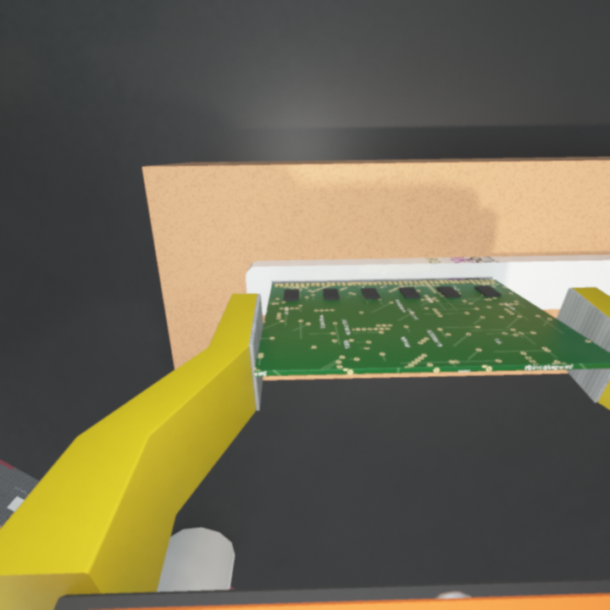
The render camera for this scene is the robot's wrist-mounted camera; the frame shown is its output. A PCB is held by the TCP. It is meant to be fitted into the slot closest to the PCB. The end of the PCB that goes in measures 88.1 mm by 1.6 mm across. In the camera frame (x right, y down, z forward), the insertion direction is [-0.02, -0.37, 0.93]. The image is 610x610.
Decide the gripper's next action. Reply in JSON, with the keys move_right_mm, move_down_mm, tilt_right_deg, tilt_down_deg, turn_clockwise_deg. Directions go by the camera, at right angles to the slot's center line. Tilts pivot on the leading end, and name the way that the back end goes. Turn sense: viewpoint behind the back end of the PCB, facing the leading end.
{"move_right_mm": 0.0, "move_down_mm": 0.1, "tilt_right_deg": 0, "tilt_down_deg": 0, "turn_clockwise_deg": 0}
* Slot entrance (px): [382, 281]
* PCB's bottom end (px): [383, 283]
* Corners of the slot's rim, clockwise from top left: [275, 281], [489, 277], [488, 282], [276, 286]
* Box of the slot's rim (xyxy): [275, 277, 489, 286]
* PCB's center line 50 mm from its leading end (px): [422, 341]
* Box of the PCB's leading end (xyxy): [277, 279, 490, 287]
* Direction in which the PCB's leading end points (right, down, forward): [-0.02, -0.37, 0.93]
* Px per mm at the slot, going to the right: 2.5
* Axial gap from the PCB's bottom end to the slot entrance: 0.002 m
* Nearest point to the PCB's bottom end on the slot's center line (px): [384, 283]
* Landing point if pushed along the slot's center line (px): [382, 281]
